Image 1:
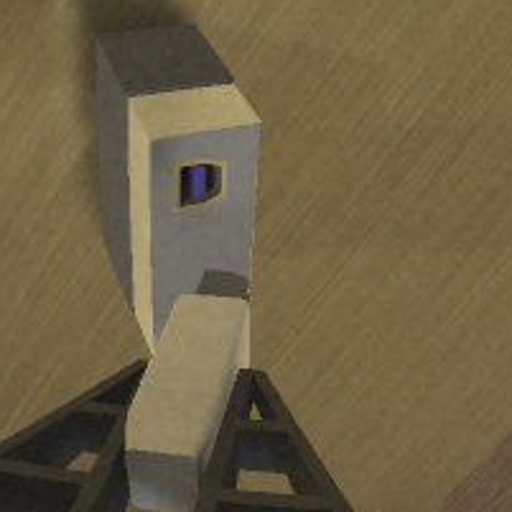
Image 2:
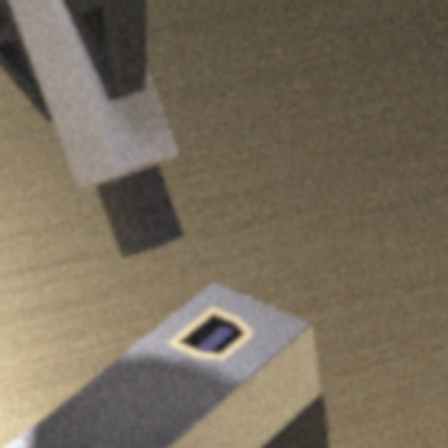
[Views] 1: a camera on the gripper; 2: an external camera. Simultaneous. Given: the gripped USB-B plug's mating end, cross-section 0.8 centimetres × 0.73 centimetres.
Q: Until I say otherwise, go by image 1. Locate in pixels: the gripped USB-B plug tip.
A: [227, 291]
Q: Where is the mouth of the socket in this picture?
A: [200, 183]
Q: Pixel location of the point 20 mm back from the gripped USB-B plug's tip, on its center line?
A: [204, 357]
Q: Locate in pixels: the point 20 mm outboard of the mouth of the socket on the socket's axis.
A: [239, 252]
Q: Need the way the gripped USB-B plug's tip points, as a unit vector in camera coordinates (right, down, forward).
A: [-0.01, -0.34, 0.94]
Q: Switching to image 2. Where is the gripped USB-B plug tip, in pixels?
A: [156, 246]
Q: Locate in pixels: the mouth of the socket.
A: [214, 335]
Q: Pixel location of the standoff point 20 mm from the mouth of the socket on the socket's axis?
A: [199, 236]
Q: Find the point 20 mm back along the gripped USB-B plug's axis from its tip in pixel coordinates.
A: [110, 121]
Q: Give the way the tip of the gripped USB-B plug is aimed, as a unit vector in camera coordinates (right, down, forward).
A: [0.31, 0.94, 0.13]
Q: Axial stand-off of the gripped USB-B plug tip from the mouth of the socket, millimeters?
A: 21 mm
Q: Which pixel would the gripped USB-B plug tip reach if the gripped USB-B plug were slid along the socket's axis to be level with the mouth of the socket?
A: [174, 354]
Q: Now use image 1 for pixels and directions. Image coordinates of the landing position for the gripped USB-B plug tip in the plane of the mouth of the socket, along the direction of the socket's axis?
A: [187, 216]
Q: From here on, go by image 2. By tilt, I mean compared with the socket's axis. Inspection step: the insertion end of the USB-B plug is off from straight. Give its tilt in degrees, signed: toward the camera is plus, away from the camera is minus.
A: 32°
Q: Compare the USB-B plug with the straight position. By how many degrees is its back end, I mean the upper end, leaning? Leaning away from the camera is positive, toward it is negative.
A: +32°
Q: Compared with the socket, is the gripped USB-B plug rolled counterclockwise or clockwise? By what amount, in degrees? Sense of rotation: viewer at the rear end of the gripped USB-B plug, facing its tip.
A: 1° counterclockwise
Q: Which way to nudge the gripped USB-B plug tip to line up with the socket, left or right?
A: Right
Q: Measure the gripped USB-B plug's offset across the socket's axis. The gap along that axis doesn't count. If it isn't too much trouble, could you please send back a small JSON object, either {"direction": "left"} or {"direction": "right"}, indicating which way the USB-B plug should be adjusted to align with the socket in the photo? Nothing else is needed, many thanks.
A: {"direction": "right"}
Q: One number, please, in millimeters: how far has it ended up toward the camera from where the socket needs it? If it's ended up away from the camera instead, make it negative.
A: +3 mm
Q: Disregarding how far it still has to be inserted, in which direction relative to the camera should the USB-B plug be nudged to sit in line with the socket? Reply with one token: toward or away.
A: away
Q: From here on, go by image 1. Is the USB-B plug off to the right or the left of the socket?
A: It's off to the left.
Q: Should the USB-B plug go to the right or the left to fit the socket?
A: It should go to the right.
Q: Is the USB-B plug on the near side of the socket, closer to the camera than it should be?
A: No
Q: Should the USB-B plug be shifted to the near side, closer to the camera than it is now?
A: Yes
